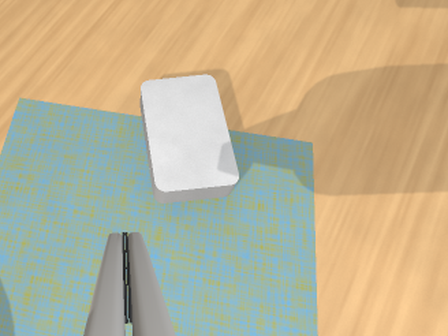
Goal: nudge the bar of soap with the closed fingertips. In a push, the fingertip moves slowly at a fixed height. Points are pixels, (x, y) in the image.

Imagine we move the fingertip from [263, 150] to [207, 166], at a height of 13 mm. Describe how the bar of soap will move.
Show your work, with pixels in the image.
In the image, it goes mostly left.
The center of mass is at [185, 136].
The push's line passes below the center of mass.
Pushing left, below the center of mass, turns it clockwise.
Answer: It slides, and turns clockwise by about 25° (seen from above).
